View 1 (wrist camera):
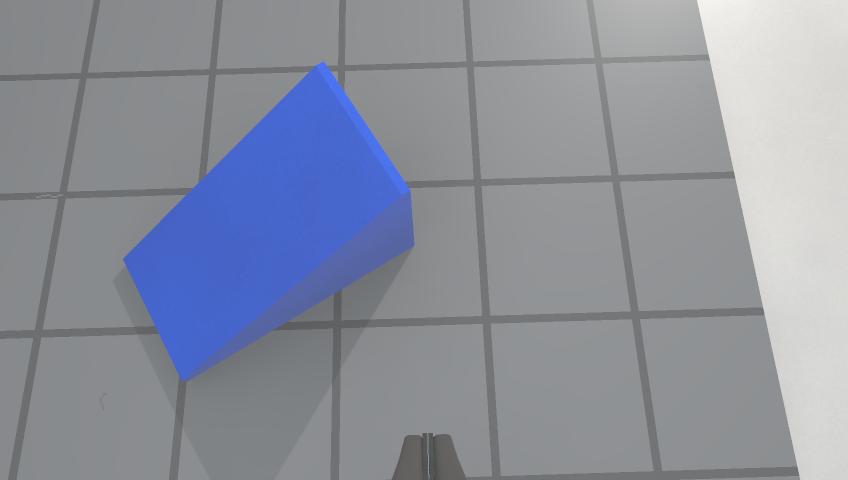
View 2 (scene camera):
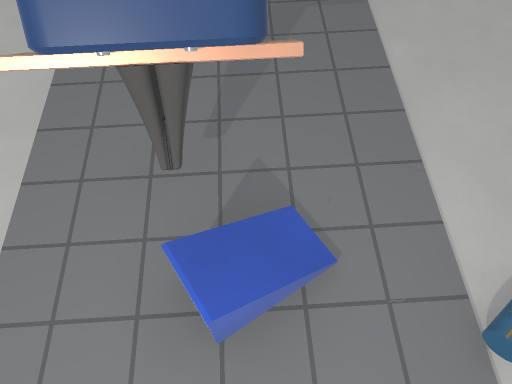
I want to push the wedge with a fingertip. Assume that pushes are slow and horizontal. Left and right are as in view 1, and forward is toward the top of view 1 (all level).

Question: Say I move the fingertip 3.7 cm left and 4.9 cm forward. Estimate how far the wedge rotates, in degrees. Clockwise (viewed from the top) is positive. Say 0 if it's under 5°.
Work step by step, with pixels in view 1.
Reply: The push goes from (428, 448) to (264, 218).
In view 1, it goes mostly up.
The center of mass is at (292, 219). Projected to the push's height, it's at (286, 210).
The push's line passes left of the center of mass.
Pushing up, left of the center of mass, turns it clockwise.
Answer: 27
